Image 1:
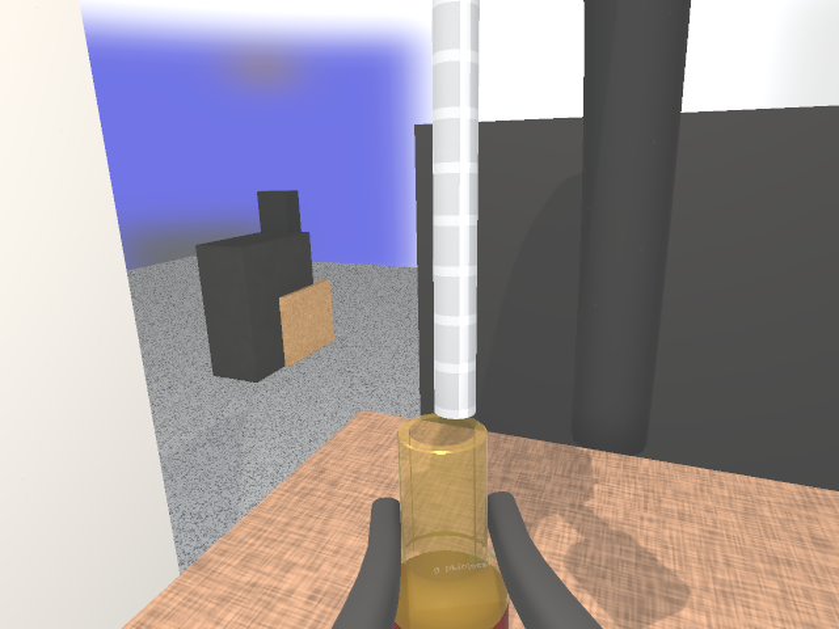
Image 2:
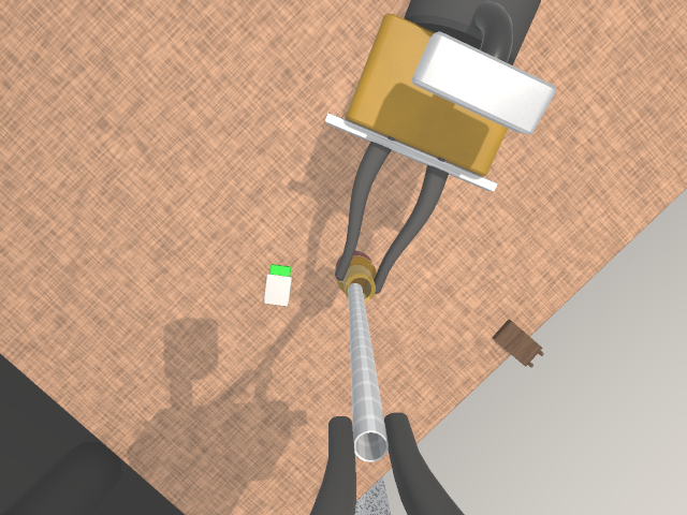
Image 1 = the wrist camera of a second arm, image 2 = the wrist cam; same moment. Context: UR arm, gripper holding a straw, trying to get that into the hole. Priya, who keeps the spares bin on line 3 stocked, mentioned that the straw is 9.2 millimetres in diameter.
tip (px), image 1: (454, 411)
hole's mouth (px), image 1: (441, 430)
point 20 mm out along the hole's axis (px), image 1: (439, 344)
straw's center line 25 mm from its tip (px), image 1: (455, 301)
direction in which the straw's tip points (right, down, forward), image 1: [0.01, 0.98, 0.19]
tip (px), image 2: (355, 290)
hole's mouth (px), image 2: (360, 288)
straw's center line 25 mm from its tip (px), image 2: (356, 301)
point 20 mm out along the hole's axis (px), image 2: (362, 296)
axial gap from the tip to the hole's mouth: 4.0 mm
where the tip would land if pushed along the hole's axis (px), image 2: (354, 288)
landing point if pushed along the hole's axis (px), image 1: (455, 427)
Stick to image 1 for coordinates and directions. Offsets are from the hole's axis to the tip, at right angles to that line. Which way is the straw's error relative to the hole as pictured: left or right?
Right
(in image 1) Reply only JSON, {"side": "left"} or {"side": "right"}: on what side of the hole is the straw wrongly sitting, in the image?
{"side": "right"}
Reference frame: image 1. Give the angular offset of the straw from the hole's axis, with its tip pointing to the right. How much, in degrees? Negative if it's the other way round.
-1
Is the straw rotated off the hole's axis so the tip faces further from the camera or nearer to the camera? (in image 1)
nearer
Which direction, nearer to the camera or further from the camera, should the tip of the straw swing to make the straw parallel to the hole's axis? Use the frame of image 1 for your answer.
further
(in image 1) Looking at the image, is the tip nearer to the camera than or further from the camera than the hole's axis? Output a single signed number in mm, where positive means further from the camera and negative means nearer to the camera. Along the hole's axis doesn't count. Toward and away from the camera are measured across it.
+1.4
